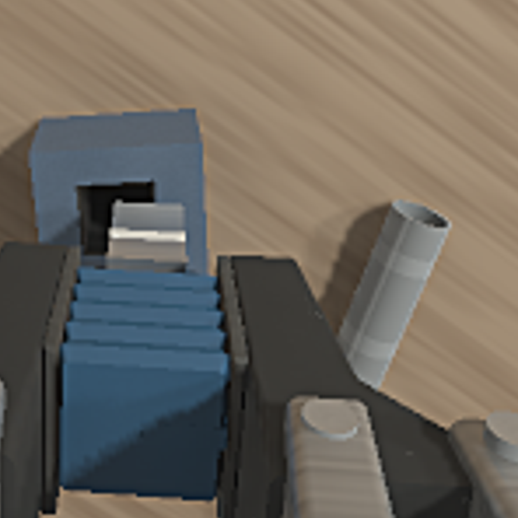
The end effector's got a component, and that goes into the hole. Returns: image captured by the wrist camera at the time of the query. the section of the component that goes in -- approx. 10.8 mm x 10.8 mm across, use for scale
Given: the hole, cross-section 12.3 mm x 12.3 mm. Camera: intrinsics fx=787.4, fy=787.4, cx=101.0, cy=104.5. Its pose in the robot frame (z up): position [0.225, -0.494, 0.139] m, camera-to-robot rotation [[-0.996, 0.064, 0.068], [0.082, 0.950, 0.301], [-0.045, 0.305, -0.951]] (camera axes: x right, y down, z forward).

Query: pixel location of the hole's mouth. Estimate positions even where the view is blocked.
(118, 219)

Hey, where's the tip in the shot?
(147, 233)

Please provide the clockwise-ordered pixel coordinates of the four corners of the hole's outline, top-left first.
(78, 187), (152, 183), (156, 249), (85, 253)

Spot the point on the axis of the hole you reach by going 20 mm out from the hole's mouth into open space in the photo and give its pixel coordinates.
(114, 280)

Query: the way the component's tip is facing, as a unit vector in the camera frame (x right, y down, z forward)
[0.07, -0.27, 0.96]

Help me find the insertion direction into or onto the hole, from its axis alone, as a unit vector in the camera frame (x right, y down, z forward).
[0.05, -0.31, 0.95]

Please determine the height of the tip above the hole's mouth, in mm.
5.5

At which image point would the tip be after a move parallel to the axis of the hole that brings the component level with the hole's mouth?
(147, 218)

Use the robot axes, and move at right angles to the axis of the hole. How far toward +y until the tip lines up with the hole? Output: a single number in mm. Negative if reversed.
-0.1

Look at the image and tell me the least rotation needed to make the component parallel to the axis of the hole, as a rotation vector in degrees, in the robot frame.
[-2, -1, 0]

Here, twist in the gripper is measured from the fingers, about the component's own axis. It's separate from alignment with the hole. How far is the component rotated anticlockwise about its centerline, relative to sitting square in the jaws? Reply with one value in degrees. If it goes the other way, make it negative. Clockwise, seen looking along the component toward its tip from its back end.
0

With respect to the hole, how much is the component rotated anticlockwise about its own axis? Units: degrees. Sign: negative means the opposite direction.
-6

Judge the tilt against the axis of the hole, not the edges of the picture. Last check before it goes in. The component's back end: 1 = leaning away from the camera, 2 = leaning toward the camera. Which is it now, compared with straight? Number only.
2

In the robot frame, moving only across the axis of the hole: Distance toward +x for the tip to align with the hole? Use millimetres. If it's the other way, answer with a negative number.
4.9

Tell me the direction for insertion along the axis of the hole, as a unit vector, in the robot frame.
[0.00, 0.00, -1.00]

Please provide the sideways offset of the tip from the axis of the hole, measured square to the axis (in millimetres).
4.9
